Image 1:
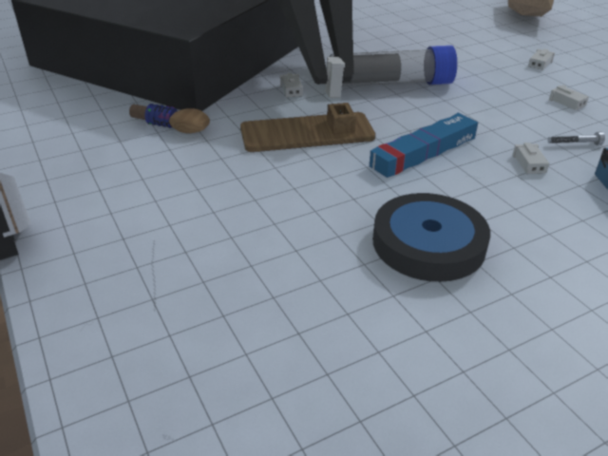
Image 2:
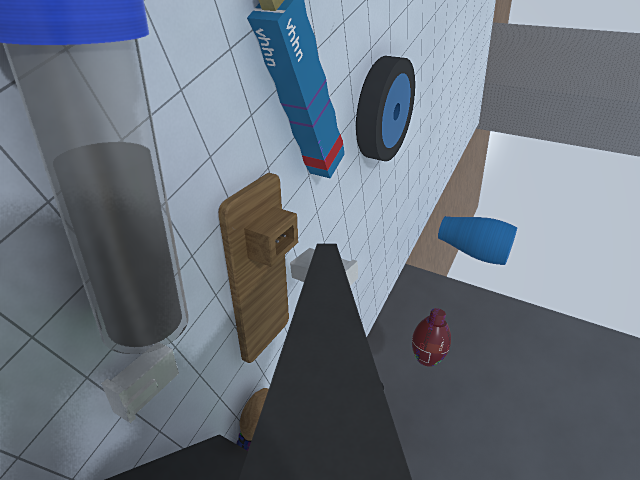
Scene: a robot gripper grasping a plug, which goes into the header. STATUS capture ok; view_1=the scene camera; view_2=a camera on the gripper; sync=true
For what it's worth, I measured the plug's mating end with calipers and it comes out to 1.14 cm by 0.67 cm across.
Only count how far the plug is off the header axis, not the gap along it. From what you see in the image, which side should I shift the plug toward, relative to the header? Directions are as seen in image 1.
The right

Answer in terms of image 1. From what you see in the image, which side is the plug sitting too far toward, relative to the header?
The left

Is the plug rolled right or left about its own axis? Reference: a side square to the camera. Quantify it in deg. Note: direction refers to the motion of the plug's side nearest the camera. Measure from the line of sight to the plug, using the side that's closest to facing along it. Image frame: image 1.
15° right

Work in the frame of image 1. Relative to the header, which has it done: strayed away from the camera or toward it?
away

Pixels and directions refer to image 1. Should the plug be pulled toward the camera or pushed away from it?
pulled

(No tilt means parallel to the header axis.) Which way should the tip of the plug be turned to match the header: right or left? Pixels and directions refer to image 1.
Right

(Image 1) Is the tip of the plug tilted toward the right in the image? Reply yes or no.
no

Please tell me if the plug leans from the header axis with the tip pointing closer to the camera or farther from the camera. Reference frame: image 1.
Closer

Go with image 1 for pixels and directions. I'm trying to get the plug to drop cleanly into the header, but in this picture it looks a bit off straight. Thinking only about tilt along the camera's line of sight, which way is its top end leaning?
Away from the camera
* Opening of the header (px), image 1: (341, 109)
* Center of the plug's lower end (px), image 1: (332, 94)
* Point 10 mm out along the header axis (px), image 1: (342, 93)
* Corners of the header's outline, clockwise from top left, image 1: (333, 105), (344, 104), (349, 113), (338, 114)
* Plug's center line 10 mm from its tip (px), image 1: (334, 77)
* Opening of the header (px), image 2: (285, 240)
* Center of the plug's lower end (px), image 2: (300, 262)
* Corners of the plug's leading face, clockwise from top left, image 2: (289, 262), (309, 246), (311, 262), (291, 278)
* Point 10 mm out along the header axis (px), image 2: (308, 248)
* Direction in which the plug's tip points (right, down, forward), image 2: [-0.80, -0.27, 0.53]
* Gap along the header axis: 8 mm
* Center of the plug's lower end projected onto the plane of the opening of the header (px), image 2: (280, 255)
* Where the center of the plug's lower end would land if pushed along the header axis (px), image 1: (332, 107)
